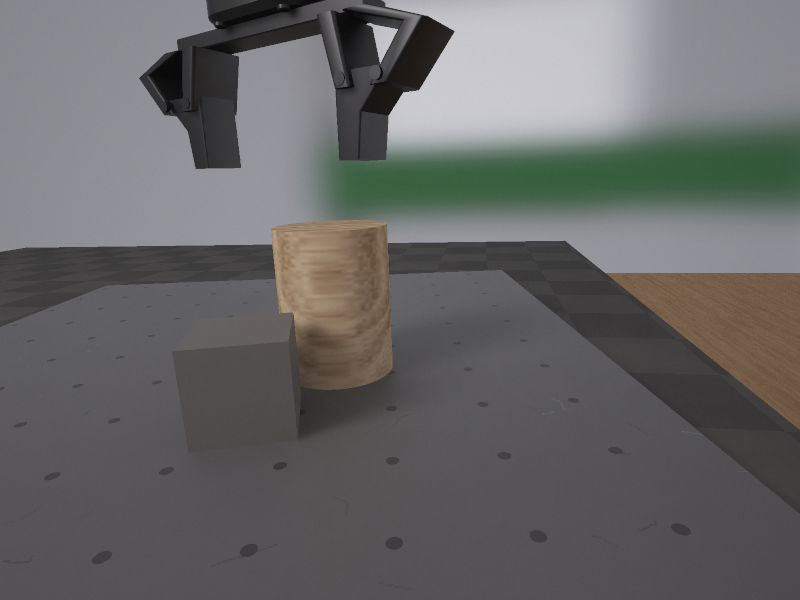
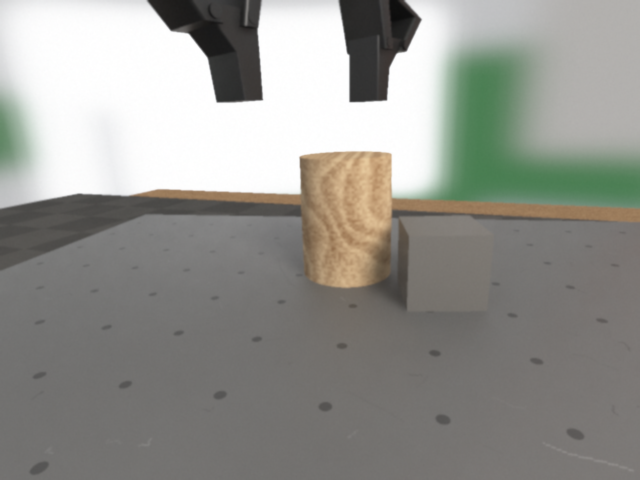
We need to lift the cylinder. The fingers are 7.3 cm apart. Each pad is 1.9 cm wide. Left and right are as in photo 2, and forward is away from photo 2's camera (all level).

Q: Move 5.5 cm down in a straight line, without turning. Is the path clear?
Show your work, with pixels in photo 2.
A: Path of the gripper's tip: [313, 102] to [317, 219]
Height above the table: 8.9 cm to 3.4 cm
After 2.7 cm, a finger hits the cylinder at [385, 152].
Answer: No
